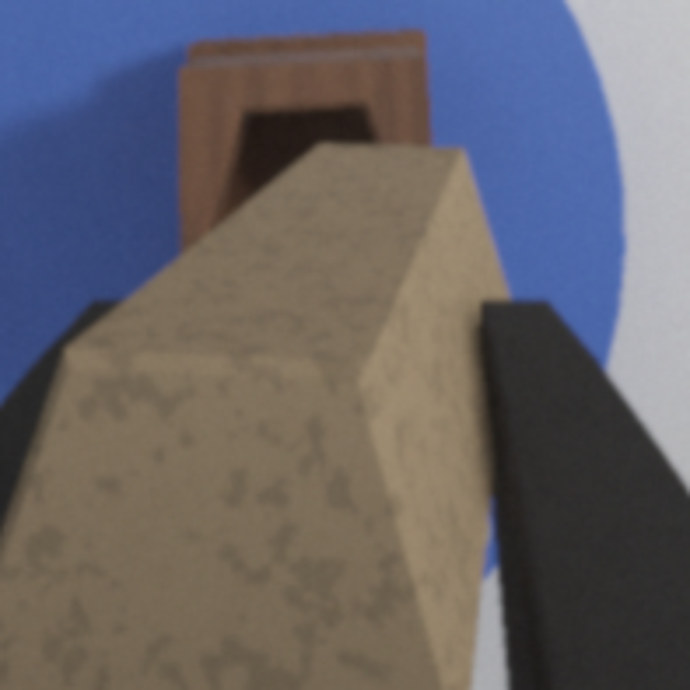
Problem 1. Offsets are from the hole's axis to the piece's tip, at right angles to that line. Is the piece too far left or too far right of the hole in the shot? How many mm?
Right, 11.5 mm
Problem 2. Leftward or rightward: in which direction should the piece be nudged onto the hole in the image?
Leftward
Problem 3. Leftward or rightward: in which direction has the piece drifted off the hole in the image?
Rightward
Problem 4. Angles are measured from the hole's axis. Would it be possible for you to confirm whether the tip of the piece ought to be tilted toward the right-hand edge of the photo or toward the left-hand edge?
It ought to be tilted toward the left-hand edge.
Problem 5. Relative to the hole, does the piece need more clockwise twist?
No.
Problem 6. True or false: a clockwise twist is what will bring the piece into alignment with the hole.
False
